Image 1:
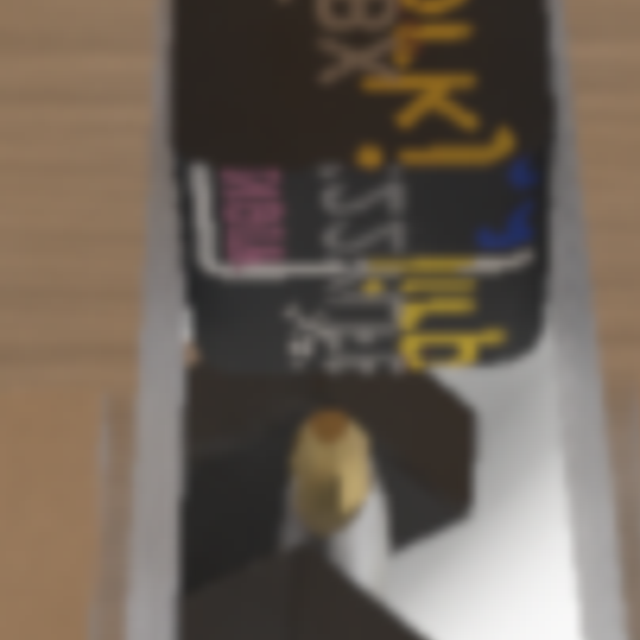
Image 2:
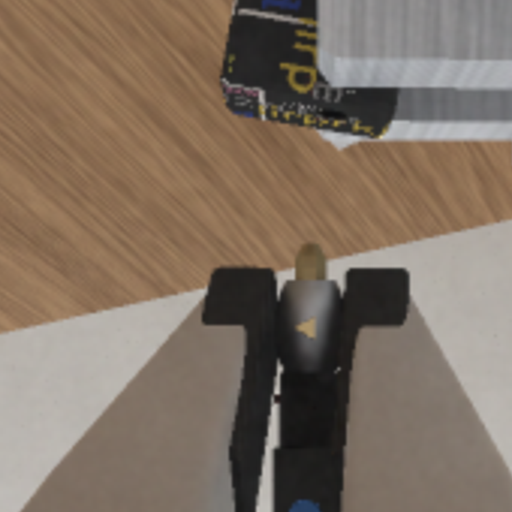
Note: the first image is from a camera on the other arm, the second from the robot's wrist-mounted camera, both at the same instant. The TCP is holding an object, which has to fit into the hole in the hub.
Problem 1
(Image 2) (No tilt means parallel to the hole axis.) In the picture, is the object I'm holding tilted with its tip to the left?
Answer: Yes
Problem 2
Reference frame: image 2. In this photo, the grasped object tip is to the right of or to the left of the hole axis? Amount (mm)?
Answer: 0.0 mm
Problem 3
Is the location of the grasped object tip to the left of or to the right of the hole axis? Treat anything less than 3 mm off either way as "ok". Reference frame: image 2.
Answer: ok
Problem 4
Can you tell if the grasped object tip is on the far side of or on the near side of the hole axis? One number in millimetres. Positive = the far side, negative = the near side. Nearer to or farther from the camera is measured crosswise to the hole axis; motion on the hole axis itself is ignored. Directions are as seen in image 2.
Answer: -1.0
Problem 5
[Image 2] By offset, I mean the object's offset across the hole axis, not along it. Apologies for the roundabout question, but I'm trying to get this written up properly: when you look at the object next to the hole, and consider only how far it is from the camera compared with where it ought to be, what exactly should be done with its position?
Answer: Move it farther from the camera
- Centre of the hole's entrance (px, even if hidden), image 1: (342, 236)
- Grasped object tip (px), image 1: (329, 426)
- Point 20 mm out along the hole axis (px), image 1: (350, 451)
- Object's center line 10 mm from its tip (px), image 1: (334, 546)
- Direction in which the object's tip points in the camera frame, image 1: [-0.02, -0.79, -0.62]
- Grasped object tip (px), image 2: (311, 244)
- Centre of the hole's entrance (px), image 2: (331, 115)
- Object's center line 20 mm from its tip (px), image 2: (309, 401)
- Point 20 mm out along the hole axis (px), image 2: (307, 264)
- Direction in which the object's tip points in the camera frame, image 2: [0.00, -0.99, 0.10]
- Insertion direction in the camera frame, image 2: [0.15, -0.98, 0.12]
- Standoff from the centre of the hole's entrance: 17.4 mm
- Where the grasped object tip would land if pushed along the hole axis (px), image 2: (332, 113)
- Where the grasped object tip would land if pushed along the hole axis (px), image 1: (321, 237)
